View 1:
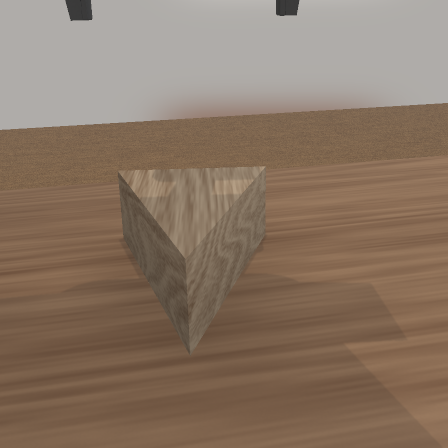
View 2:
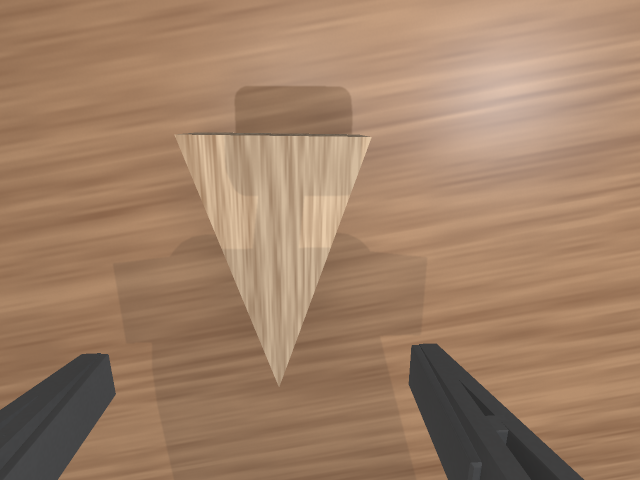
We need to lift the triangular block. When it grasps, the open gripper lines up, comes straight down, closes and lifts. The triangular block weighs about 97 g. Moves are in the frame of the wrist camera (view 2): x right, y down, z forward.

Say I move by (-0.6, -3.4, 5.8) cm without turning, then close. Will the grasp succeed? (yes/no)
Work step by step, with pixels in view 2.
Open fingertips: (177, 235) and (361, 232)
Their height above the table: 4.6 cm
Way in: clear.
Between the pads: nothing. They close 0.9 cm short of it.
Answer: no

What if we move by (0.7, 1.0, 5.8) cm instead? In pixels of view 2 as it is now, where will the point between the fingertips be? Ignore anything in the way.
(303, 345)

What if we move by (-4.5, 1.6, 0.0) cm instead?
(81, 432)

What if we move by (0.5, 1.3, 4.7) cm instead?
(296, 360)

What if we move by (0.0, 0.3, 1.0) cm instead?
(269, 367)

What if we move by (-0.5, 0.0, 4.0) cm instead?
(267, 331)

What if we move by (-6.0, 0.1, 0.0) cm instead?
(18, 373)

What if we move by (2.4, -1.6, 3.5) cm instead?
(350, 286)

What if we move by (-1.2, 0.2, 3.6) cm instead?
(242, 340)
